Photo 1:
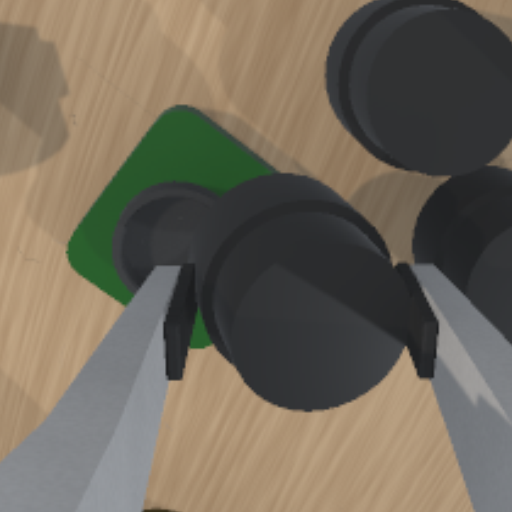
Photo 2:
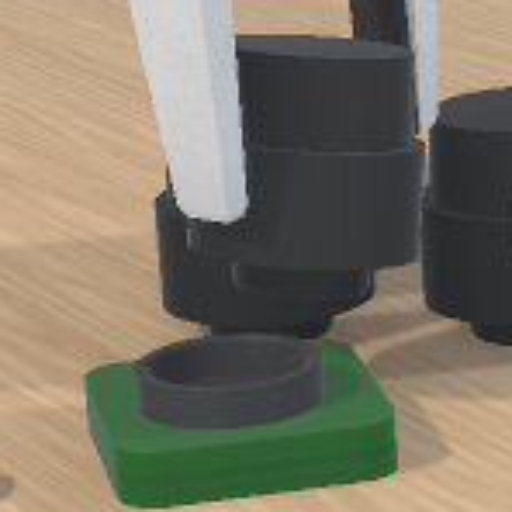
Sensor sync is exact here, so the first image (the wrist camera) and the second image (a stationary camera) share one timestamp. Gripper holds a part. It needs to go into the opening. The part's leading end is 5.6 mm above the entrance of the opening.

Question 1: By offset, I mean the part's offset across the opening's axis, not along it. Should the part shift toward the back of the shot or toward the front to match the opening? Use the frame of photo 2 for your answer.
Toward the front
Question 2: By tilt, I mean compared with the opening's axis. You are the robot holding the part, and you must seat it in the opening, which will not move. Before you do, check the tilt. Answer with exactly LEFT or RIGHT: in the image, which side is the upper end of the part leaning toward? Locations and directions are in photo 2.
RIGHT
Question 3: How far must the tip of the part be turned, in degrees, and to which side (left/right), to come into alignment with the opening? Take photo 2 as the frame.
7 degrees, right
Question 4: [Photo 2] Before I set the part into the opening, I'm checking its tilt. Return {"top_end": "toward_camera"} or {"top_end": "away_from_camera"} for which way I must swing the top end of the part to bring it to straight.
{"top_end": "toward_camera"}
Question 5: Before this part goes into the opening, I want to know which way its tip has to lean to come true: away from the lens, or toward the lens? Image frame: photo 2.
Away from the lens
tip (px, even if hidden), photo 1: (269, 248)
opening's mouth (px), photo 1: (175, 251)
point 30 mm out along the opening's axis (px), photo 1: (166, 311)
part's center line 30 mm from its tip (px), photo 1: (312, 313)
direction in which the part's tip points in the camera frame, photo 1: [-0.23, -0.32, 0.92]
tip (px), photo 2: (301, 288)
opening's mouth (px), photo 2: (228, 360)
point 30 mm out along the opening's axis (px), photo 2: (213, 163)
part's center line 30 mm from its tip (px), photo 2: (312, 91)
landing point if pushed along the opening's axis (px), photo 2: (303, 323)
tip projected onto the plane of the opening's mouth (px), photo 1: (267, 239)
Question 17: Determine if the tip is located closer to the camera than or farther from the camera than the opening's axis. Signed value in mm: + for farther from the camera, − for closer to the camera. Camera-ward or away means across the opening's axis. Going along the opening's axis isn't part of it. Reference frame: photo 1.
-2.2
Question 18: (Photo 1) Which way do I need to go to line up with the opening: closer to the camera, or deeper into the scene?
Deeper into the scene.
